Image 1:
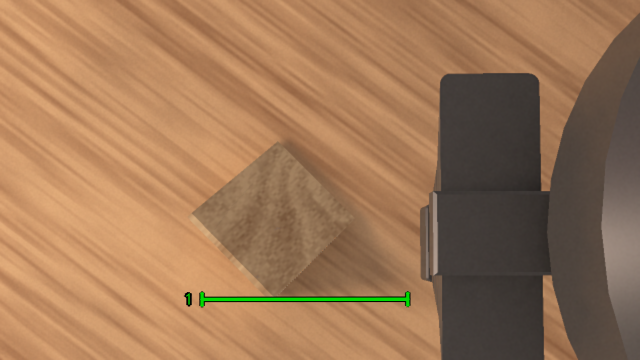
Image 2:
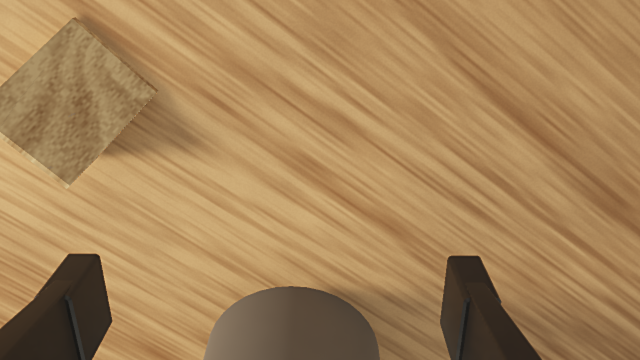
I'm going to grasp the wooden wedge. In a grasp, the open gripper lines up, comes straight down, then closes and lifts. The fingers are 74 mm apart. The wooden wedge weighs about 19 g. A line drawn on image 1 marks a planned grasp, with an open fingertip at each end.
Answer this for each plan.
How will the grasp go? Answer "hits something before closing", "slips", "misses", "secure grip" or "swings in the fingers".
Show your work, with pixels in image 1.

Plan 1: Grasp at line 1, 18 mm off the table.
Open fingertips: [202, 299] and [407, 299]
Way in: clear.
The fingers overlap it by 14 mm from their tips.
They meet a corner or a slope.
That's too steep for friction to hold.
Answer: slips
